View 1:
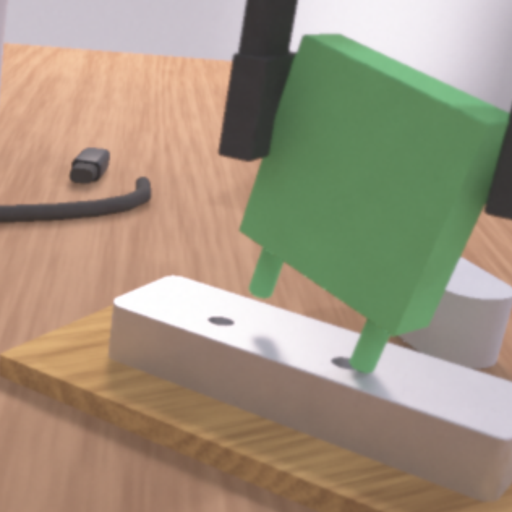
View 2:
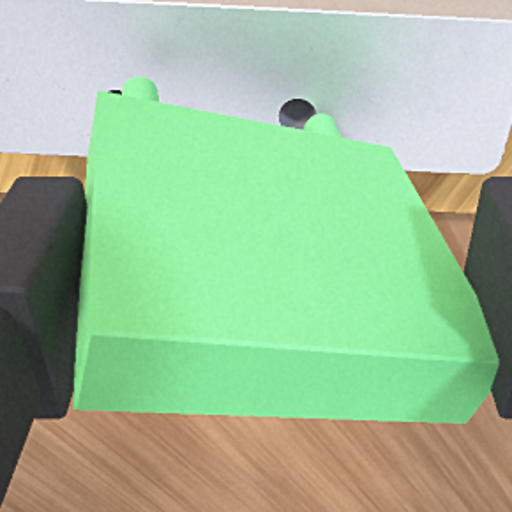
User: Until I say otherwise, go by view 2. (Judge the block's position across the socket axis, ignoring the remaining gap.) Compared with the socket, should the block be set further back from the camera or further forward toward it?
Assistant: Further back
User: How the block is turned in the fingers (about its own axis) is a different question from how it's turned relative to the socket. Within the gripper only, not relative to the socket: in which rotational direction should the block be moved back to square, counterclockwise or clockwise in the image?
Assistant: Counterclockwise
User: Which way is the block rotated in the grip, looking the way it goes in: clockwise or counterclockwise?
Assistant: clockwise
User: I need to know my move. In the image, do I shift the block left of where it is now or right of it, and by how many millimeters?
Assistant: Left of it, 5 mm
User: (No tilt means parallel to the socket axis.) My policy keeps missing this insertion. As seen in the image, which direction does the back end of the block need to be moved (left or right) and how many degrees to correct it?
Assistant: Left, 11 degrees
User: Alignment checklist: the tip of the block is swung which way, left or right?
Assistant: left
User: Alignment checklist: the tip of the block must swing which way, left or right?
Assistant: right
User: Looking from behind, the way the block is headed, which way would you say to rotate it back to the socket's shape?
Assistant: Counterclockwise.
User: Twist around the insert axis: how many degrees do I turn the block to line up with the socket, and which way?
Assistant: 15°, counterclockwise
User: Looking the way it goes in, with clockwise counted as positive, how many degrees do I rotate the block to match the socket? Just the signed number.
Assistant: -15
